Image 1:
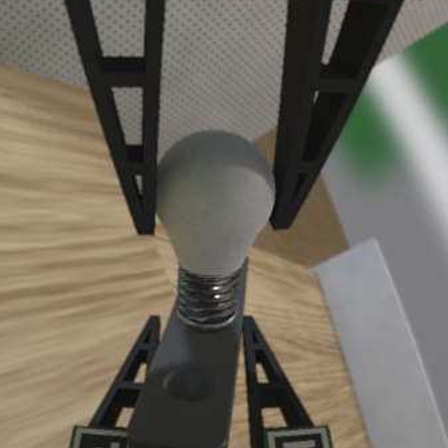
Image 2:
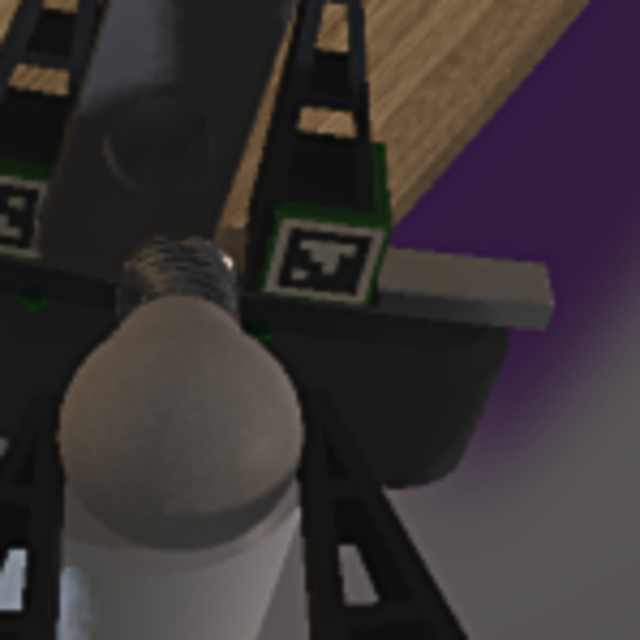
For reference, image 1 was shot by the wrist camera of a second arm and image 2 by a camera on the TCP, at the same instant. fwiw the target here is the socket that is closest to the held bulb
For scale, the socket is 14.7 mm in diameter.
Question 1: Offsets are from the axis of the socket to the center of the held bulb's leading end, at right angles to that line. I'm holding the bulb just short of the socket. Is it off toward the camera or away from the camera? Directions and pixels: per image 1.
It's off toward the camera.
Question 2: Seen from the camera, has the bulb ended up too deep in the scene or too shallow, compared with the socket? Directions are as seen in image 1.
Too shallow
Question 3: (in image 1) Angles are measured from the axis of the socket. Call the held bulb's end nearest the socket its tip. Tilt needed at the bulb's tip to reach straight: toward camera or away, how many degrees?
Toward, 2°
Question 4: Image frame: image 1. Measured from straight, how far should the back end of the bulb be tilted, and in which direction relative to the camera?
2°, away from the camera
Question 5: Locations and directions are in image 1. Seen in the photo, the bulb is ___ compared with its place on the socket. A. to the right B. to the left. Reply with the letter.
A
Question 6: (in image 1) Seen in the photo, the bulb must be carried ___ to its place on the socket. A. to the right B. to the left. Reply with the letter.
B
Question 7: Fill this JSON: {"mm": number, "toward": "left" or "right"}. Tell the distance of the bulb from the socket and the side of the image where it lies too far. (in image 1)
{"mm": 3, "toward": "right"}
